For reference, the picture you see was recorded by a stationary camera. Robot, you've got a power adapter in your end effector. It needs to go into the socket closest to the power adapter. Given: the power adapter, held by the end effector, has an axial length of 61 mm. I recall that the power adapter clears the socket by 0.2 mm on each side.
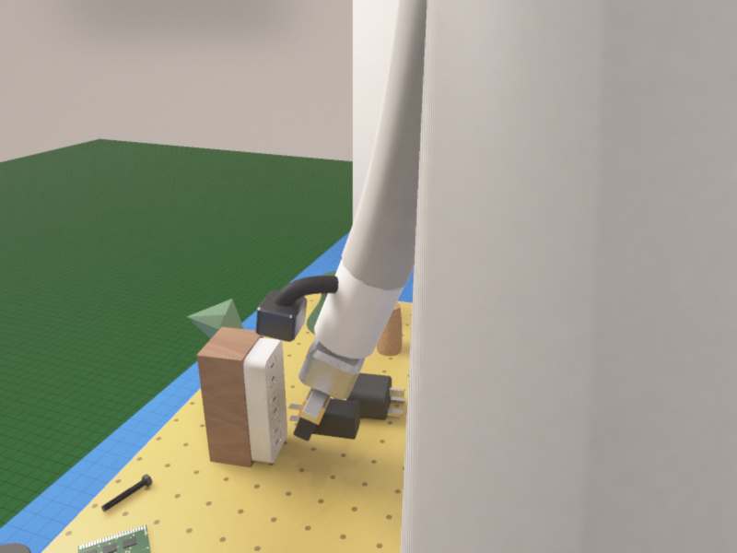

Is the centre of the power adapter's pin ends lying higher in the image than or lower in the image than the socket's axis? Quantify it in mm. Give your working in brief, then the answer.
Leading end at x=289, y=412, socket at x=274, y=404
Gap along the axis ≈ 13.8 mm
Pushed straight in, it lands at x=275, y=410
Its miss has a component of 5.2 px toward the bottom of the picture
Scale that way ≈ 1.16 px/mm
Offset = 5.2 / 1.16 = 4.5 mm
Final answer: 4.5 mm lower

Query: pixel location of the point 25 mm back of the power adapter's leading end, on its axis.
x=317, y=415

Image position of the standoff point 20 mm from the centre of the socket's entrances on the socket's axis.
x=296, y=407

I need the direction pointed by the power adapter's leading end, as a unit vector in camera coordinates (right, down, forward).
[-0.98, -0.08, 0.18]

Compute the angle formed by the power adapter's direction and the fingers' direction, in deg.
69

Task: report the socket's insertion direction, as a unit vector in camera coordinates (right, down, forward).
[-0.98, -0.09, 0.17]
